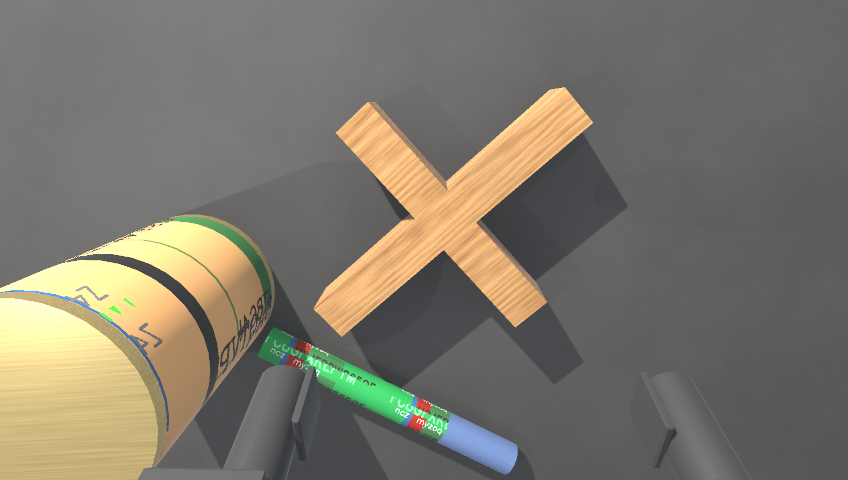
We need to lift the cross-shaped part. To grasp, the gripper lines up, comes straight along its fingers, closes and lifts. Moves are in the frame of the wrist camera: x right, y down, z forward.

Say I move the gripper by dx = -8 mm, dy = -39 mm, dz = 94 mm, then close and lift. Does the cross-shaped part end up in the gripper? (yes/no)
no

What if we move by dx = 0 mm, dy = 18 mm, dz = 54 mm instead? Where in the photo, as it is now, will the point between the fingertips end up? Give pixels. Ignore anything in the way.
[459, 394]

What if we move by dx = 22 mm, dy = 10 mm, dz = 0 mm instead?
[568, 430]
